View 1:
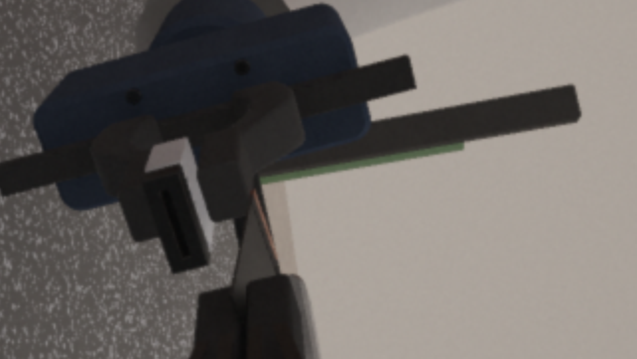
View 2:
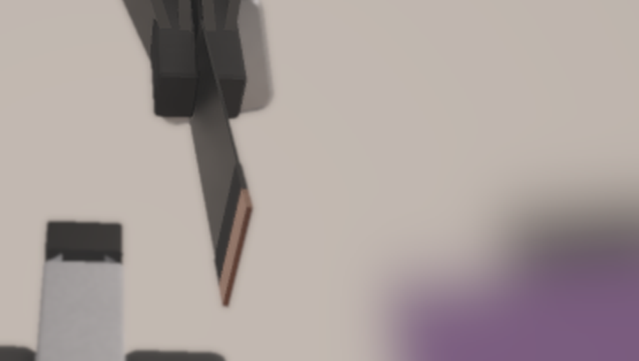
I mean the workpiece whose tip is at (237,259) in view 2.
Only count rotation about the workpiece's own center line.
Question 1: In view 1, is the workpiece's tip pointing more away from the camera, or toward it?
Away
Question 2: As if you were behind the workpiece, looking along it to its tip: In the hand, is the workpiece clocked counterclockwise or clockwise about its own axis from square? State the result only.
Counterclockwise
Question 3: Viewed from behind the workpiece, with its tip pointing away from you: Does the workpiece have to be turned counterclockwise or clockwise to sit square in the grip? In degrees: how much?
Clockwise, 4 deg
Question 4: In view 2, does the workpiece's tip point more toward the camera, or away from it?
Toward
